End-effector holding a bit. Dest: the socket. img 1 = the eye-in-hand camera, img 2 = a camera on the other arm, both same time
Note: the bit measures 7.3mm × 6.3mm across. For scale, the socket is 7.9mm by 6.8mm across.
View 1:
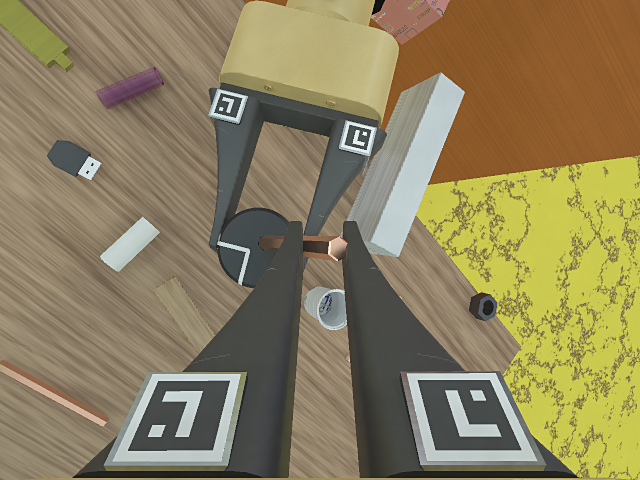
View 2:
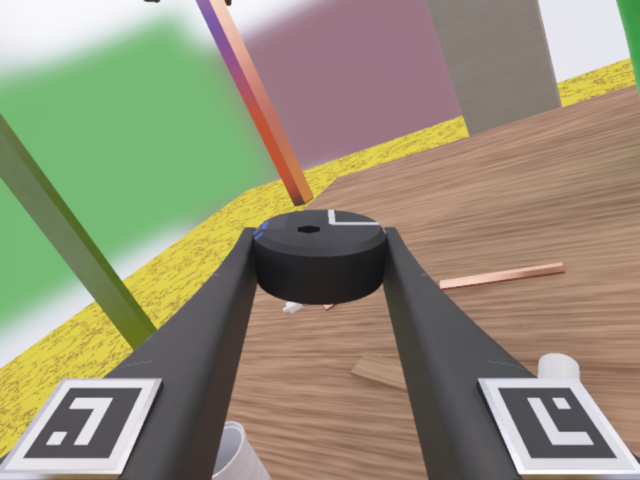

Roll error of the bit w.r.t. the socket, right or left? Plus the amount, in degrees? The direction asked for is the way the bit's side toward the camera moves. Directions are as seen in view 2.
right, 9 degrees
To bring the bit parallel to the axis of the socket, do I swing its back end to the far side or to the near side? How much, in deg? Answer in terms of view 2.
far side, 1 degree
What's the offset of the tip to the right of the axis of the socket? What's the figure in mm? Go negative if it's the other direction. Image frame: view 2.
-1.3
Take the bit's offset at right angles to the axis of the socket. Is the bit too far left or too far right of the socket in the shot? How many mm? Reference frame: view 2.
Left, 1.3 mm
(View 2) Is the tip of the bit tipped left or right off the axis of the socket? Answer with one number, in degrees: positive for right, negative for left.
24
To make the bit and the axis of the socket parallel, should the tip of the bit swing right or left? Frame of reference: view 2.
left
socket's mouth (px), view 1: (265, 242)
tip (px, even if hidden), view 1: (265, 242)
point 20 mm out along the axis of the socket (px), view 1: (258, 240)
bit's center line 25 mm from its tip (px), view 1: (280, 244)
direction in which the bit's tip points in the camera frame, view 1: [-0.39, -0.02, 0.92]
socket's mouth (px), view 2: (308, 229)
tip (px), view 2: (304, 201)
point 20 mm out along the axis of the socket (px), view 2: (308, 162)
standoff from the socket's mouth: 8.6 mm
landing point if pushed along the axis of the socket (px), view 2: (304, 229)
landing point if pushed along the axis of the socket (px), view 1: (267, 243)
